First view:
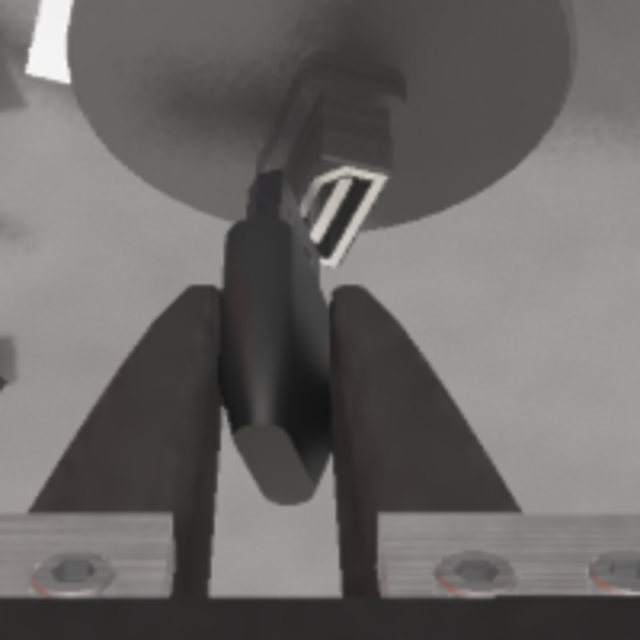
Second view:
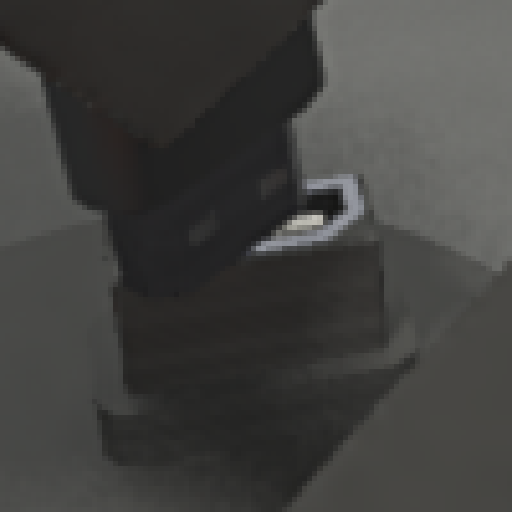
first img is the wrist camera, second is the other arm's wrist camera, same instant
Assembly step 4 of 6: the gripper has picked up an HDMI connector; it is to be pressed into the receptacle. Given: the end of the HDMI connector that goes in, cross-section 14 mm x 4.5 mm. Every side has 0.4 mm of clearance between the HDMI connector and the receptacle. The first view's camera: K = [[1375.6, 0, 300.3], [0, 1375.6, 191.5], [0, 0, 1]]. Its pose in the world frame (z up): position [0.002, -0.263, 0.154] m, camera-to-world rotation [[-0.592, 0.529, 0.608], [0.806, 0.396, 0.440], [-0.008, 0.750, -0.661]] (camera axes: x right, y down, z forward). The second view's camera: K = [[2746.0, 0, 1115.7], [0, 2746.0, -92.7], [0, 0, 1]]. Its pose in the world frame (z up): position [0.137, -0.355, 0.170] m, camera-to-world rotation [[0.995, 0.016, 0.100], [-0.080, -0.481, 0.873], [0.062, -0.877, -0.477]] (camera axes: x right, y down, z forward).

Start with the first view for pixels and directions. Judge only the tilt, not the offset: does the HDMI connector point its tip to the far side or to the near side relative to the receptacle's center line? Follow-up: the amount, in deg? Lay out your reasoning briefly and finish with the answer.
If it were straight, the HDMI connector would be seen about 50° from end-on
It's seen about 45° from end-on
Its tail end leans 50 - 45 = 5° to the near side, so its tip points to the far side
Answer: 5° to the far side
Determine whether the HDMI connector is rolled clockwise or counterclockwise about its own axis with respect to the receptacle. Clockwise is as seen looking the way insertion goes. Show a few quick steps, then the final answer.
Across its tip, its midline runs from (262, 219) to (301, 211)
Matched to the receptacle, that would run from (262, 210) to (301, 220)
So it's rolled about 36° counterclockwise
Answer: Counterclockwise
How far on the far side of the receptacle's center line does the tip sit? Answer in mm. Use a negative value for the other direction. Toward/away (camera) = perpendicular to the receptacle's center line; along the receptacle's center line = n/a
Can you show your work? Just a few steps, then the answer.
The first view: tip at (281, 215), receptacle at (329, 216)
The second view: tip at (226, 244), receptacle at (240, 223)
Let g be the gap along the axis, d the offset away from the first view's camera, and s the offset to the right in the first view
s ≈ -5.3 mm
In the first view it looks -0.1 mm out along the axis: 0.76 g + 0.65 d + 0.01 s = -0.1
In the second view it looks -1.0 mm across the axis (right is positive): 0.93 d - 0.37 s = -1.0
Solving: g = 2.7 mm, d = -3.2 mm
Answer: -3.2
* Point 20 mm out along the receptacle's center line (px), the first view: (330, 363)
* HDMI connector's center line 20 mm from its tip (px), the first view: (277, 356)
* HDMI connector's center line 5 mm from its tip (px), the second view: (213, 186)
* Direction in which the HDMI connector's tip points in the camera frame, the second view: [0.00, 0.85, 0.53]
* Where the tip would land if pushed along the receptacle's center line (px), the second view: (229, 276)
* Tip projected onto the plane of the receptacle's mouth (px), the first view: (282, 197)
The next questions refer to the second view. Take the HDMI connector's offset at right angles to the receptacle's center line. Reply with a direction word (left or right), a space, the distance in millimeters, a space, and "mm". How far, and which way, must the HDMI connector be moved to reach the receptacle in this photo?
right 1.1 mm
